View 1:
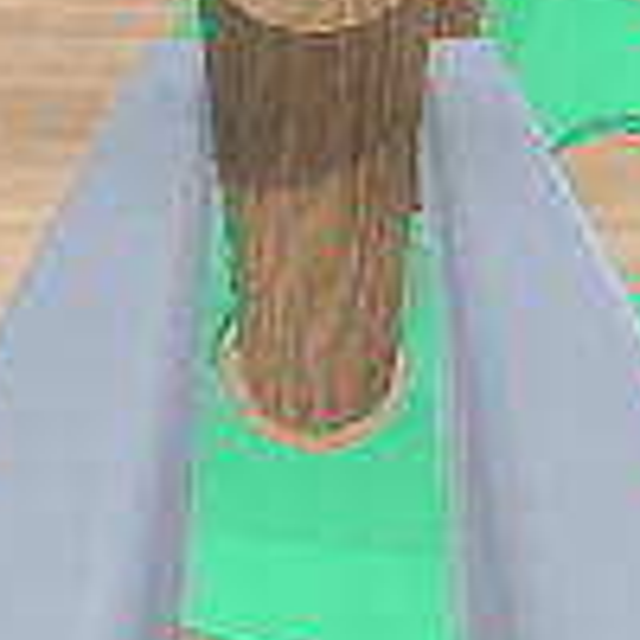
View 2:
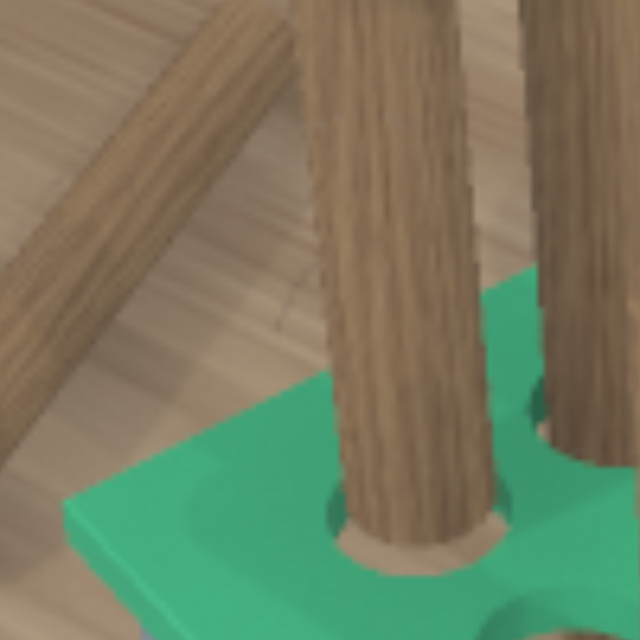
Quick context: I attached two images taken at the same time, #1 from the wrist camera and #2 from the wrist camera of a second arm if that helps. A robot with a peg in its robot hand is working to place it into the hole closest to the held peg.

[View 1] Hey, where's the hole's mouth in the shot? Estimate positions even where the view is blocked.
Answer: (309, 357)

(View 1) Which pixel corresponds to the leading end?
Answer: (317, 355)

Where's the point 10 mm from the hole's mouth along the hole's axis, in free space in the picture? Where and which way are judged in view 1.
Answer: (308, 325)

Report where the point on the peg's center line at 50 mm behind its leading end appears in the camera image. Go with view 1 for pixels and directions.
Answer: (316, 160)

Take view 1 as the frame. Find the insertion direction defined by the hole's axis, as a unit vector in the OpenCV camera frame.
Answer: [0.00, 0.40, 0.92]

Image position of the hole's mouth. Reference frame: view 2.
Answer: (419, 510)

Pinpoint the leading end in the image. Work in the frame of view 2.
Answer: (420, 493)

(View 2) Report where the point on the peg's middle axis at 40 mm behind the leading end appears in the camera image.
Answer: (381, 85)

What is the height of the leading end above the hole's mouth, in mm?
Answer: 2 mm

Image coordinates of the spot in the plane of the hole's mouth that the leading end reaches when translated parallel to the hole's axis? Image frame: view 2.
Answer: (422, 517)

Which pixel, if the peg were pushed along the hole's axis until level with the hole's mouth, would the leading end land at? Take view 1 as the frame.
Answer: (317, 363)
